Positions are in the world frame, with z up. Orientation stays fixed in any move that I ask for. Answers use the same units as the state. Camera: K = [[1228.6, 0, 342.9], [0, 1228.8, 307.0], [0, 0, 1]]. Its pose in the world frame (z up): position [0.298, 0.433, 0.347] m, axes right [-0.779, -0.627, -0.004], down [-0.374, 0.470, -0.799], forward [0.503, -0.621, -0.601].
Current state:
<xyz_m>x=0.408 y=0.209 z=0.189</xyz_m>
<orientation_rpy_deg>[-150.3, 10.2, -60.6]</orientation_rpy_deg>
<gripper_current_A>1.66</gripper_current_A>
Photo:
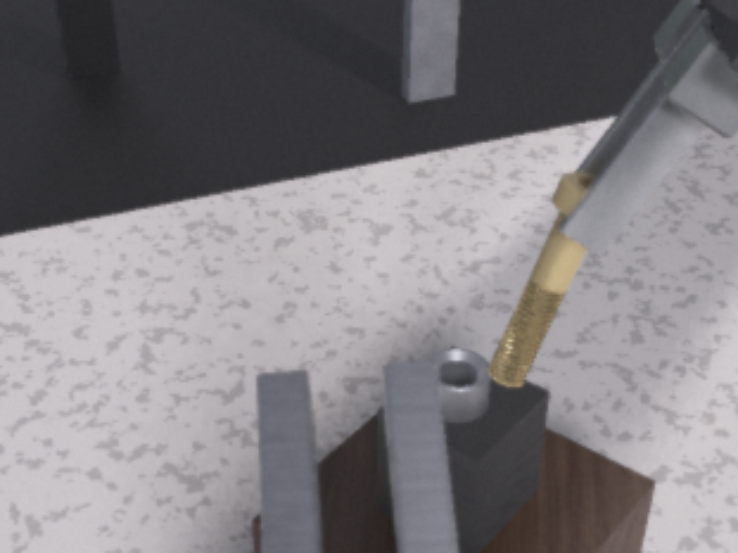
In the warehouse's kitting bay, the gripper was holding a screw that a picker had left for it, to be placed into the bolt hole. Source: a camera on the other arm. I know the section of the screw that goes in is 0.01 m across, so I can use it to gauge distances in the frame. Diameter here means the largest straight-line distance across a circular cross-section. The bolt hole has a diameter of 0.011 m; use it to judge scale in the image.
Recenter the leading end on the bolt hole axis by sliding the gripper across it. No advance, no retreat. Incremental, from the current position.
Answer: x=0.014 y=0.001 z=0.000
